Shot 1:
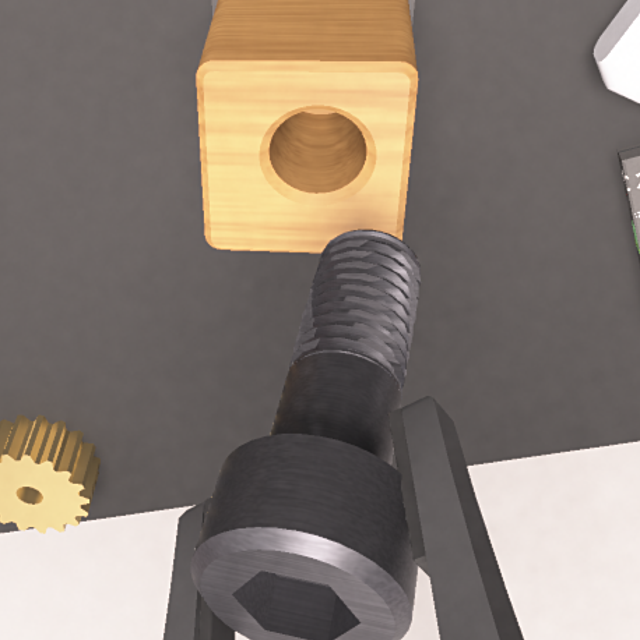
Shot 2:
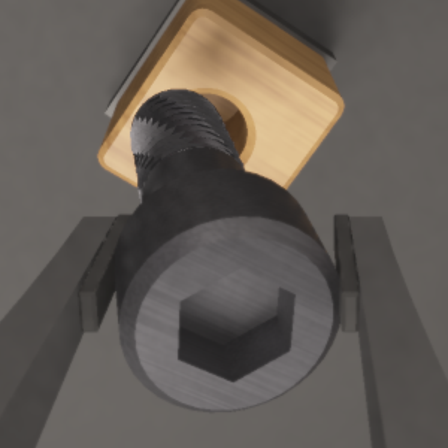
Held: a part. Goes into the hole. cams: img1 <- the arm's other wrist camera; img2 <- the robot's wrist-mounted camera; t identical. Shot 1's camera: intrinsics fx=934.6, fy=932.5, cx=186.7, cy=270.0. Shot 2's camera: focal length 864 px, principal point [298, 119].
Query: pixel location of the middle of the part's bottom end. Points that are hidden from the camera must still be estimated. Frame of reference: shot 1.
[370, 266]
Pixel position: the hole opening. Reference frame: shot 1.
[317, 157]
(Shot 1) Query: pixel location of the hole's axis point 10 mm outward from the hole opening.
[315, 182]
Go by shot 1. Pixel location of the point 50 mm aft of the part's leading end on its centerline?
[325, 471]
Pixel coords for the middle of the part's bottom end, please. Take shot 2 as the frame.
[176, 130]
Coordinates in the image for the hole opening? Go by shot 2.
[205, 136]
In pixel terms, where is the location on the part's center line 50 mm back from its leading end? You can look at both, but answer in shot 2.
[211, 243]
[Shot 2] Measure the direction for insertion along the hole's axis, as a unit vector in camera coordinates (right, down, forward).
[-0.09, -0.32, 0.94]
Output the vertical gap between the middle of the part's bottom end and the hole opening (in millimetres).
30 mm
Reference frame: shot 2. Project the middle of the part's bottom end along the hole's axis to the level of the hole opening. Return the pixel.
[182, 90]
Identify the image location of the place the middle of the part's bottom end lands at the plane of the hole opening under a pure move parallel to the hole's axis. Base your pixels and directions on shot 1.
[368, 184]
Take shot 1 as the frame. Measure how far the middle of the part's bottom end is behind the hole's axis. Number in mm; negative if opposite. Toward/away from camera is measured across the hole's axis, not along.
7
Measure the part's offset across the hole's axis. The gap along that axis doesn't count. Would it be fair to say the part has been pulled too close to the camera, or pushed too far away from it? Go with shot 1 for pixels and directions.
pushed
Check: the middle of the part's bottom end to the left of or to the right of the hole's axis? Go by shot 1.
Right
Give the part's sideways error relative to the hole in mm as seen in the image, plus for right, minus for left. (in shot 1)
+11 mm
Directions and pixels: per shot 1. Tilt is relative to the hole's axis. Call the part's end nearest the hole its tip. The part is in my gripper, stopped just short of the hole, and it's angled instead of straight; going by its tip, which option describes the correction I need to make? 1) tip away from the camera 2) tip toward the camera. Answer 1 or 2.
1
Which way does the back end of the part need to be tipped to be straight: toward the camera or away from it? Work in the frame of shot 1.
The back end needs to be tipped toward the camera.
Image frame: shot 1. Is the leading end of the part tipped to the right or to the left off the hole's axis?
Right
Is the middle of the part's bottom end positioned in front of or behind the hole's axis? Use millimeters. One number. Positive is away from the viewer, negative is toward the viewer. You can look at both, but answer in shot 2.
-11
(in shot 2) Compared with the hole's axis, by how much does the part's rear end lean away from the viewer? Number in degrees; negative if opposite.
1
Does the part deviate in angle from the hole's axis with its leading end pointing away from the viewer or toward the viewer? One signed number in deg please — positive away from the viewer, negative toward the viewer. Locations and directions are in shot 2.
-1
